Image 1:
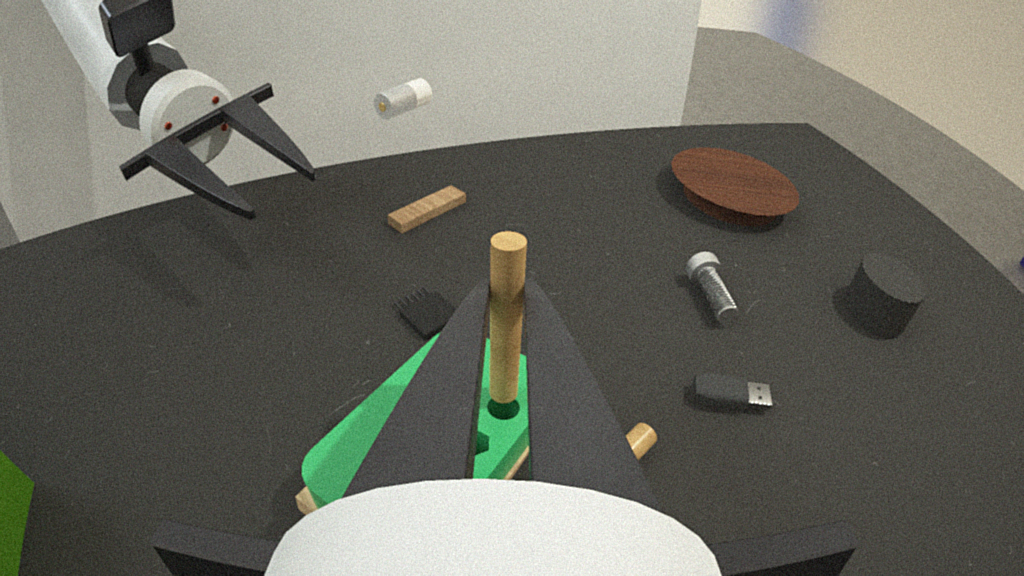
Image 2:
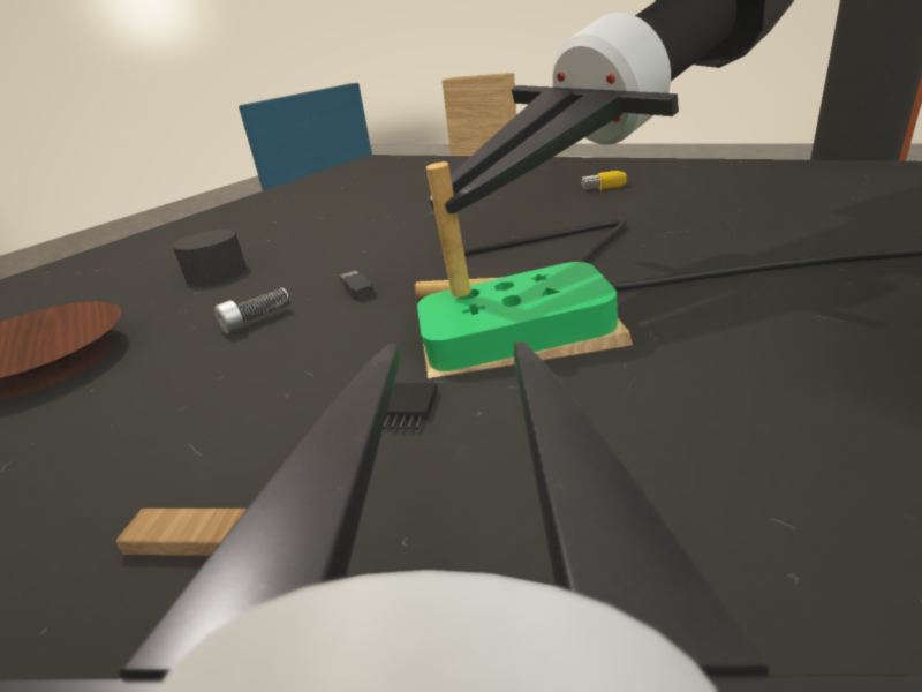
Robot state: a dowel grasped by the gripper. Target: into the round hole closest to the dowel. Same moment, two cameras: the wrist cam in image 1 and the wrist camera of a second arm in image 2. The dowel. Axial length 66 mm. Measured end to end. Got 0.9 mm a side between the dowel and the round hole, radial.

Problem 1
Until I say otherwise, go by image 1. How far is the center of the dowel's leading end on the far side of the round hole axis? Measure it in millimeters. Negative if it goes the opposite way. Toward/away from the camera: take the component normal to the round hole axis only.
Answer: 4.6
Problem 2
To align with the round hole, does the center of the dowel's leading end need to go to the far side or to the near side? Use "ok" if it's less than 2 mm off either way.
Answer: Near side
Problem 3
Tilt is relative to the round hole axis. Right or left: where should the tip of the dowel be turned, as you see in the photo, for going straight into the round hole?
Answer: left
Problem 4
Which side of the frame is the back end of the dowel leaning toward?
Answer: Left
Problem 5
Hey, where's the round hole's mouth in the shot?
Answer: (503, 407)
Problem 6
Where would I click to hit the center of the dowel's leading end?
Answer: (503, 392)
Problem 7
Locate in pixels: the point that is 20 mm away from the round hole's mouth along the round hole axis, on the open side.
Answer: (506, 370)
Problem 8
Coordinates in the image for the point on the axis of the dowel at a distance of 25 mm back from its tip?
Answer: (505, 343)
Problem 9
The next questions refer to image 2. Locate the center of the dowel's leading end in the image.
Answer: (461, 292)
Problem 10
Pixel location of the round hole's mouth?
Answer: (468, 294)
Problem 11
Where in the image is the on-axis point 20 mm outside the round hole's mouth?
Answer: (461, 259)
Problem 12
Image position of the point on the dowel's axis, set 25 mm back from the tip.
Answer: (452, 247)
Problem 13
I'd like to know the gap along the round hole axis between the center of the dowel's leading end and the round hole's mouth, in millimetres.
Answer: 3.2
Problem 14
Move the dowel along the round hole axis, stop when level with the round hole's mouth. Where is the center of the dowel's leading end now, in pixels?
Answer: (462, 297)
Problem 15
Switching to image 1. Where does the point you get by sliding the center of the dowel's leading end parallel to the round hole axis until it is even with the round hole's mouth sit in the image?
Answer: (503, 397)
